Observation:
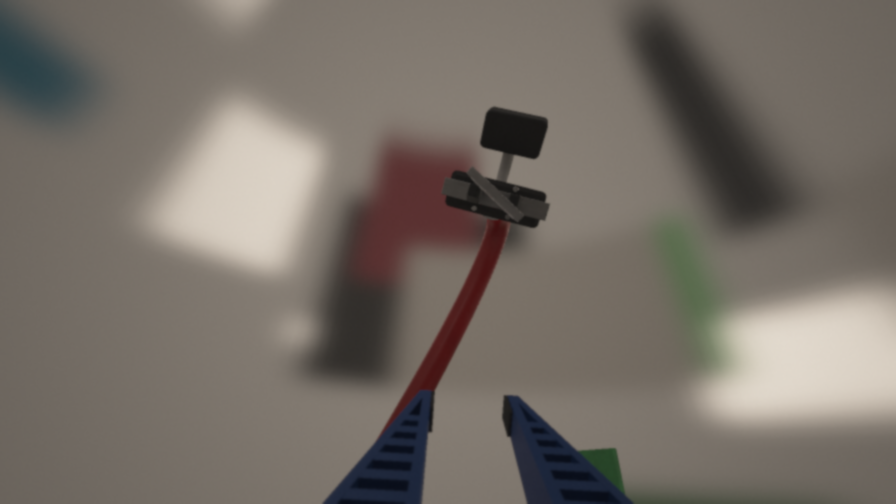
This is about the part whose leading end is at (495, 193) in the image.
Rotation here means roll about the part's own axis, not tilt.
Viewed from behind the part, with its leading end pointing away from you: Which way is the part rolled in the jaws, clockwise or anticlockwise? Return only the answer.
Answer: Anticlockwise
